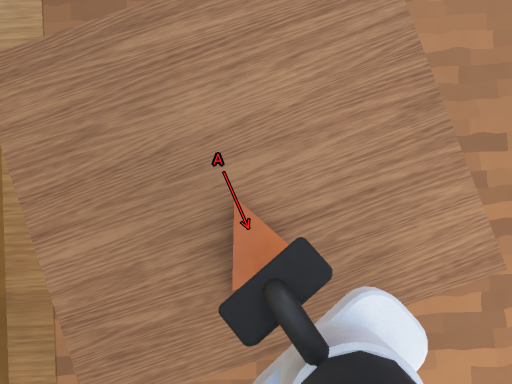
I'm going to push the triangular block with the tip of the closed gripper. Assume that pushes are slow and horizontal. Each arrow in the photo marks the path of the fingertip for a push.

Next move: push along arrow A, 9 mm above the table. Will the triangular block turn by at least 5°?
No.

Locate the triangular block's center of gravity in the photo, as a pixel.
(257, 248)
